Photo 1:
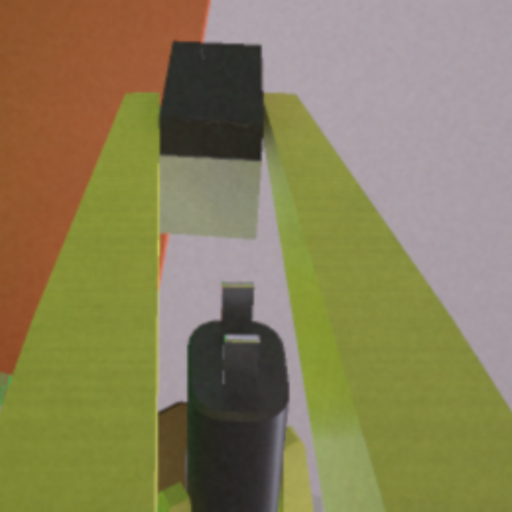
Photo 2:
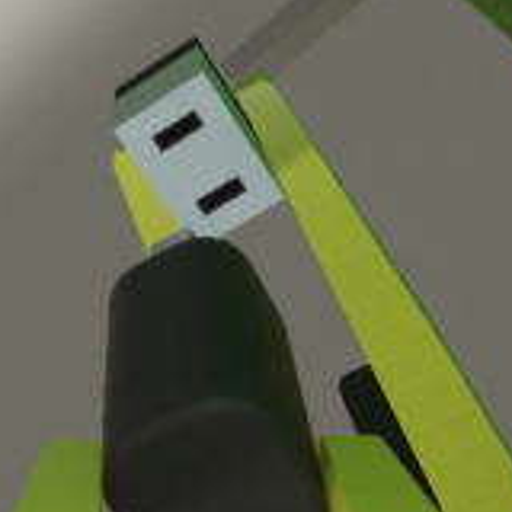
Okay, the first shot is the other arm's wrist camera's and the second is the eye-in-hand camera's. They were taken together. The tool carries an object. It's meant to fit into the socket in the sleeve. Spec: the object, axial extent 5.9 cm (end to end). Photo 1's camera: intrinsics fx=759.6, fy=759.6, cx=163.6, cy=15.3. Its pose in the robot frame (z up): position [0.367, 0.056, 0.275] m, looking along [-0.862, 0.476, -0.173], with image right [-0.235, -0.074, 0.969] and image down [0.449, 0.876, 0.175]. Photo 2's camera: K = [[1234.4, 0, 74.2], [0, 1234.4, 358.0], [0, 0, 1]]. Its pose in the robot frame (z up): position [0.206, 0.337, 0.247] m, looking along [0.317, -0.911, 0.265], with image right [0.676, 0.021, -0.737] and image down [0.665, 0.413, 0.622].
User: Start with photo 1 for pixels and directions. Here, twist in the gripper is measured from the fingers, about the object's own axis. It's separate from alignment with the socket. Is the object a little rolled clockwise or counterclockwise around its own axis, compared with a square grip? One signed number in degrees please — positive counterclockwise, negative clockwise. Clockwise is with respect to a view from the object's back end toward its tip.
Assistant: 28.8
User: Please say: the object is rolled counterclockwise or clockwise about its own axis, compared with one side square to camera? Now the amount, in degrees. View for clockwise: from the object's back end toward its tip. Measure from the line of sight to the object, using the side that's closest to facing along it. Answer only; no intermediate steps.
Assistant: Clockwise, 5.6 degrees
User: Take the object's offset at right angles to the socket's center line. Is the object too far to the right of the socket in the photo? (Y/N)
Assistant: Y
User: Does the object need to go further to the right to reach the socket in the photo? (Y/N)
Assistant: N
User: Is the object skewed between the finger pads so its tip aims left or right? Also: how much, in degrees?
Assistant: Left, 0.5 degrees
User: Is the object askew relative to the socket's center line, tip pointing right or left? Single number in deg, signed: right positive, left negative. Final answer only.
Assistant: -0.3
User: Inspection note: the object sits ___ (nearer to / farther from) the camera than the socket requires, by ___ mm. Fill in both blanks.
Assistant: Nearer to, 6 mm
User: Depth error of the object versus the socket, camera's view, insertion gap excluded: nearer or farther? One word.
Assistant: nearer
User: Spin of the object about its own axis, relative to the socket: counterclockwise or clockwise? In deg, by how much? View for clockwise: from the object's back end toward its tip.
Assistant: Clockwise, 3.8 degrees
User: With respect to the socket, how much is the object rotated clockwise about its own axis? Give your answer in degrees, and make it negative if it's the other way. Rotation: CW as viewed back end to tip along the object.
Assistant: 3.8
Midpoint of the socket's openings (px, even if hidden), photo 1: (210, 188)
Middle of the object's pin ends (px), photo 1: (240, 309)
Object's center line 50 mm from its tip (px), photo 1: (231, 470)
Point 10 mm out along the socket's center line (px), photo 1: (209, 230)
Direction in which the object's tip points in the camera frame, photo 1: [-0.01, -0.89, -0.47]
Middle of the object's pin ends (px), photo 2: (193, 274)
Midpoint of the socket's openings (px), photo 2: (199, 164)
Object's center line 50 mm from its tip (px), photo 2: (212, 460)
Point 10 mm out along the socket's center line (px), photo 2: (203, 185)
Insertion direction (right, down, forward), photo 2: [0.04, -0.46, 0.89]
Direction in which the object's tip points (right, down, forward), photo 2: [0.05, -0.46, 0.89]
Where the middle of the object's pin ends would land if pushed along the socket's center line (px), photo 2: (186, 216)
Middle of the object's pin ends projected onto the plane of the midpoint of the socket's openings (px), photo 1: (245, 214)
